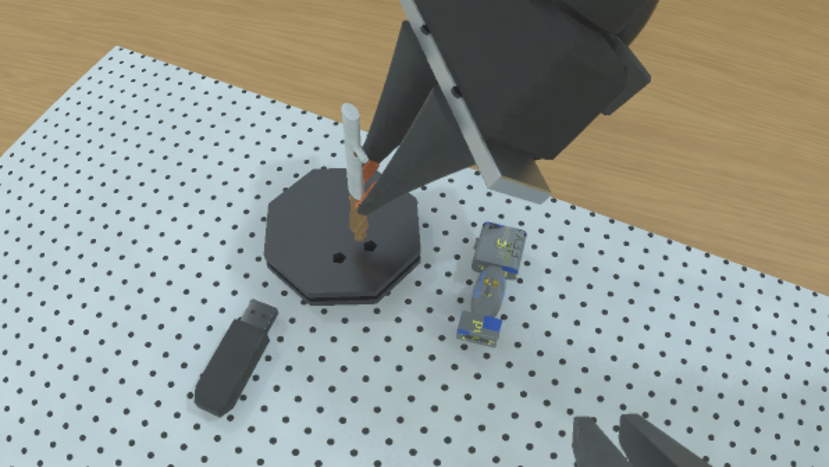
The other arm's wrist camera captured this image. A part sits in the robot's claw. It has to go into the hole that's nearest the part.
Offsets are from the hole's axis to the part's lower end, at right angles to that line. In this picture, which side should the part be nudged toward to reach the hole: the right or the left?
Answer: It should be nudged toward the right.
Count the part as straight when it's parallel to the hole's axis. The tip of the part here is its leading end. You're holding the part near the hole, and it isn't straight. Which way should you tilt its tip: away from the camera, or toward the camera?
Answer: away
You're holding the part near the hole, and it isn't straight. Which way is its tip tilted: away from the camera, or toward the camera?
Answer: toward
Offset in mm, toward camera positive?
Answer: -1.2 mm
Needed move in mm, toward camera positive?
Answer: 1.2 mm
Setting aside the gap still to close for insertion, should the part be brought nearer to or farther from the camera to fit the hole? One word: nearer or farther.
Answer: nearer
